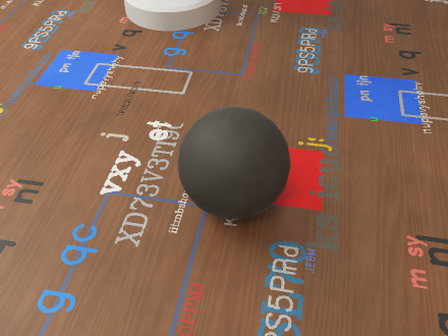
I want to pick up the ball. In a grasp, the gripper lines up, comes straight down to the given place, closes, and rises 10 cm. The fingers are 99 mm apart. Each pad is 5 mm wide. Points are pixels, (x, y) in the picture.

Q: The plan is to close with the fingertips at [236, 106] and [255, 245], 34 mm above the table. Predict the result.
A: It's held firmly, and lifts cleanly.
